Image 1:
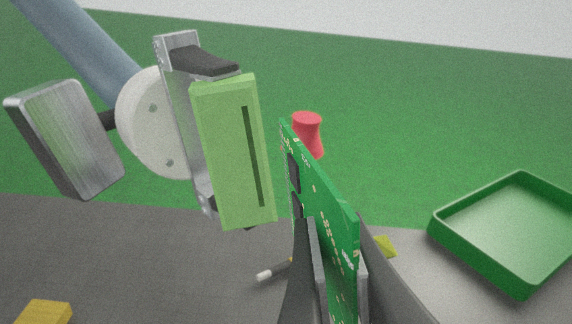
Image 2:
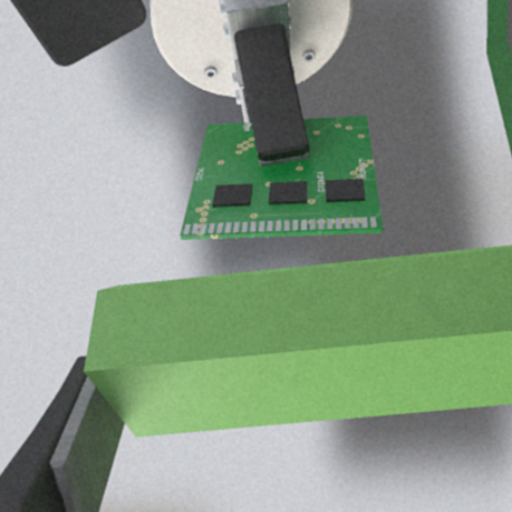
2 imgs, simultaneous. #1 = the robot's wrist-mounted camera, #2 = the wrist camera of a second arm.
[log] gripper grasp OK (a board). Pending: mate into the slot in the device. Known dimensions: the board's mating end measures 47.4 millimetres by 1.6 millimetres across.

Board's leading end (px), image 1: (287, 180)
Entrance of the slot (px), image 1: (253, 160)
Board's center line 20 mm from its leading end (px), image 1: (308, 217)
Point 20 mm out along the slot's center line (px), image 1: (257, 183)
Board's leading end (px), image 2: (279, 234)
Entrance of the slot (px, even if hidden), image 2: (312, 323)
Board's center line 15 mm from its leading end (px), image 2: (281, 194)
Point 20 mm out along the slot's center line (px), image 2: (302, 239)
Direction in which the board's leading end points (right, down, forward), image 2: [-0.06, 0.68, -0.73]
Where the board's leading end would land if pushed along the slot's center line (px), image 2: (290, 352)
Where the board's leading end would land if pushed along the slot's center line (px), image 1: (277, 145)
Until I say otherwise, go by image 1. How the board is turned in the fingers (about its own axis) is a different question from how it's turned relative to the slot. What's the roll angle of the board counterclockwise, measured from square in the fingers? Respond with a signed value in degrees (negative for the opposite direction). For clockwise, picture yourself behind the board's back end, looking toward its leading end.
-1.4
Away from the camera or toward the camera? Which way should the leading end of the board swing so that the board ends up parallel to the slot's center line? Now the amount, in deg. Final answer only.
5.9° away
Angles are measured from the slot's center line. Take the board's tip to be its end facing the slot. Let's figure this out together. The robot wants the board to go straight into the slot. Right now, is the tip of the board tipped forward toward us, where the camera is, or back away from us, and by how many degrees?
Forward toward us, 5.9 degrees.
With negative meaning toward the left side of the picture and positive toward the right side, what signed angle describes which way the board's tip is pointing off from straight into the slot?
-7.9°
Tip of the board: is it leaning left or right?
Left.
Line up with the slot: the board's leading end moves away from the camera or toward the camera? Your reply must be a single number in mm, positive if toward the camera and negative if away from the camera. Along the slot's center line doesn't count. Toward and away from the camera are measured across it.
-4
